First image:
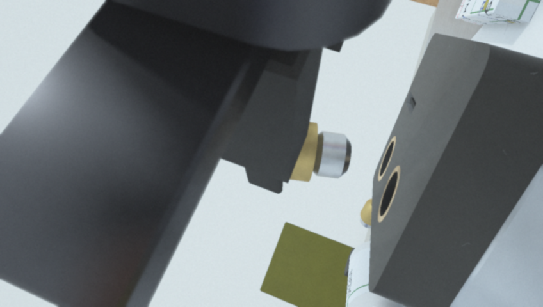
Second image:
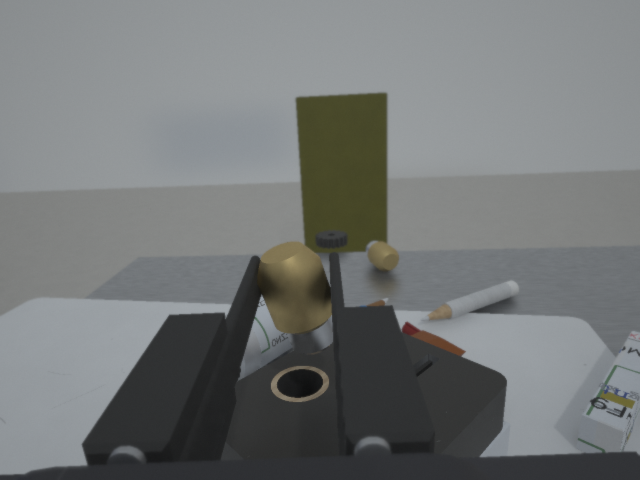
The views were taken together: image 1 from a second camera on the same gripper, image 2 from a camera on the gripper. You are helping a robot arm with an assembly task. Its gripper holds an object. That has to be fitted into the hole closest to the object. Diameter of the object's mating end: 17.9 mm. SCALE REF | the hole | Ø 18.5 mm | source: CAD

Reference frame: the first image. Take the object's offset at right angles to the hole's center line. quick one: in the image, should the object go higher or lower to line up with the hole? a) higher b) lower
b

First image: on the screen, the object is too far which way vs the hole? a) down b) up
b

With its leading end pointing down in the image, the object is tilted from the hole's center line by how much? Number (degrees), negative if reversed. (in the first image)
-12

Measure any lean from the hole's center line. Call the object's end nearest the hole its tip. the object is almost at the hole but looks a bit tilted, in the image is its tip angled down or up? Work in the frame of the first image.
its tip is angled up.

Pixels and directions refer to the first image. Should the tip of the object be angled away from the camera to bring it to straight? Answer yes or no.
no

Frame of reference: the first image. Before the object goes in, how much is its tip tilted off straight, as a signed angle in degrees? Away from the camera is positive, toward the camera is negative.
+10°

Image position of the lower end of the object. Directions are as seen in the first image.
(347, 157)

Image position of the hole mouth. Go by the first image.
(388, 193)

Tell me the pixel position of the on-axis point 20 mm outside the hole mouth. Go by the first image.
(339, 176)

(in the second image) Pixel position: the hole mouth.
(300, 382)

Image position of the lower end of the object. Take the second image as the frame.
(316, 343)

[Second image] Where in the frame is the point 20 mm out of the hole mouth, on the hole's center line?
(296, 338)

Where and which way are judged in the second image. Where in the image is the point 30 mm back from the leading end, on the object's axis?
(290, 275)

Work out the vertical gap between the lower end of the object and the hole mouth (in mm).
19.5 mm

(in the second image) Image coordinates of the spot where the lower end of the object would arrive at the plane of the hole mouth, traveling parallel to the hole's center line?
(318, 387)

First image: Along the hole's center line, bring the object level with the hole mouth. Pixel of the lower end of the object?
(395, 173)
